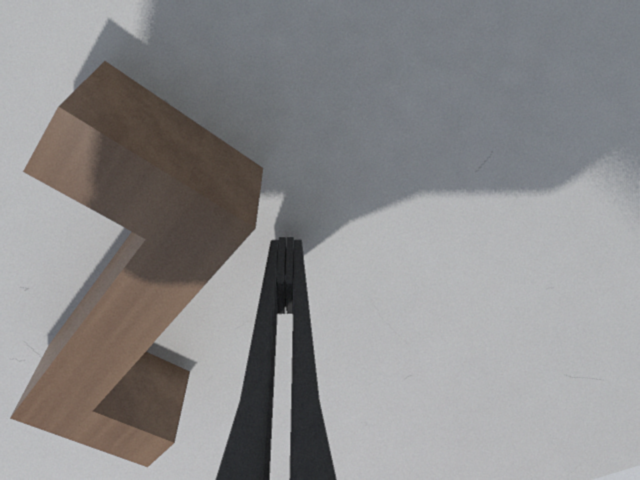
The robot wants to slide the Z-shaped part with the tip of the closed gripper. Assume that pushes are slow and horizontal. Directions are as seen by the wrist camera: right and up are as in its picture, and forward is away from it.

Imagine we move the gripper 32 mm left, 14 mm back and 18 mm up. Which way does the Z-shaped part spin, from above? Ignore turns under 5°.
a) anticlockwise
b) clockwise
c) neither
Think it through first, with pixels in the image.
The push goes from (286, 252) to (158, 183).
In the image, it goes mostly left.
The center of mass is at (130, 299). Projected to the push's height, it's at (139, 276).
The push's line passes above the center of mass.
Pushing left, above the center of mass, turns it counterclockwise.
Answer: a
